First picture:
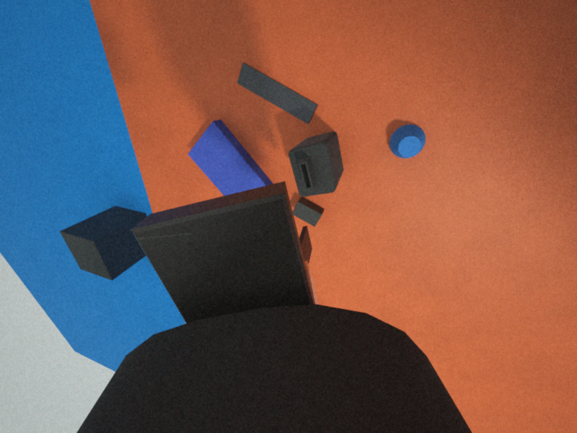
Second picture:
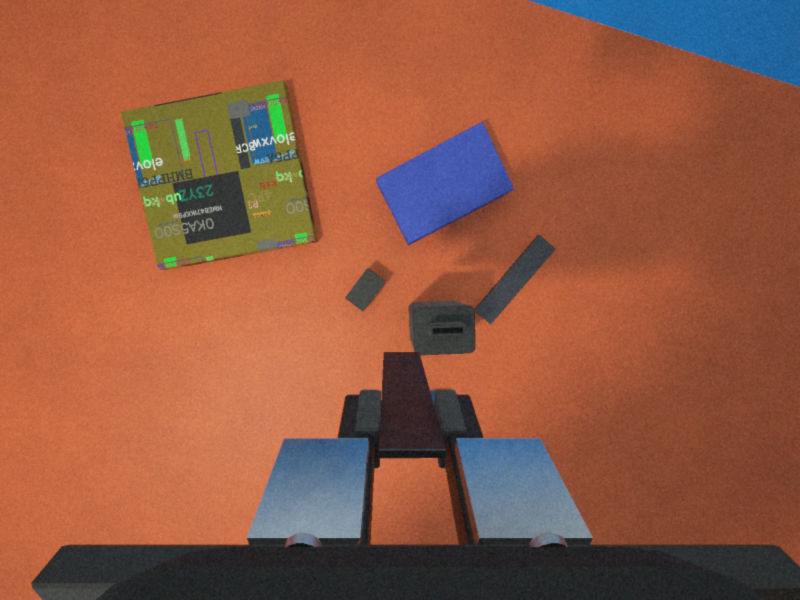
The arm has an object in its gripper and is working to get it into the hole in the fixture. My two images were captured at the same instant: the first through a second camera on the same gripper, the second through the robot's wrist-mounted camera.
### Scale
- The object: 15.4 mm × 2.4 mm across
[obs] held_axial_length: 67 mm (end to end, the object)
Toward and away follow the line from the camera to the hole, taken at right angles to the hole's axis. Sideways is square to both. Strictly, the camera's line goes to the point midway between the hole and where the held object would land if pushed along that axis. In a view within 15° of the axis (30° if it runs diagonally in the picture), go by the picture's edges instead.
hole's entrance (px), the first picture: [305, 176]
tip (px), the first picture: [307, 237]
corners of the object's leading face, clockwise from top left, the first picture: [303, 226], [307, 225], [312, 248], [308, 248]
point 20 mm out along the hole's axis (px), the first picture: [296, 187]
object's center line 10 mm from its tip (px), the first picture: [305, 247]
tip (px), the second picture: [401, 354]
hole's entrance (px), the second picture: [448, 330]
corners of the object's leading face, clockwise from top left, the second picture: [383, 351], [419, 351], [419, 357], [383, 357]
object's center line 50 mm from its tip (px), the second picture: [408, 414]
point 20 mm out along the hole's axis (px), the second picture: [455, 337]
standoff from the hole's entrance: 34.2 mm
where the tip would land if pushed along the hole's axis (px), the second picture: [399, 339]
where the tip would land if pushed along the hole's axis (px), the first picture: [320, 211]

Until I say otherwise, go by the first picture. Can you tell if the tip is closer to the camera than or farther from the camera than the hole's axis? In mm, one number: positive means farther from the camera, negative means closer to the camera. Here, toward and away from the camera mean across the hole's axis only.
16.9

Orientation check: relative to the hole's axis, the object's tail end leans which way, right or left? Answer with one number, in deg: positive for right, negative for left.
4.7

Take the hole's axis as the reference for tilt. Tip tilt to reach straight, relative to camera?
4.4° toward the camera.

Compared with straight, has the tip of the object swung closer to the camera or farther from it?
farther

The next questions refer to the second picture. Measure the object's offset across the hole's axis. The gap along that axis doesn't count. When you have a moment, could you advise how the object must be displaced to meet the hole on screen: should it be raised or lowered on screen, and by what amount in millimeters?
Raised, 5.0 mm
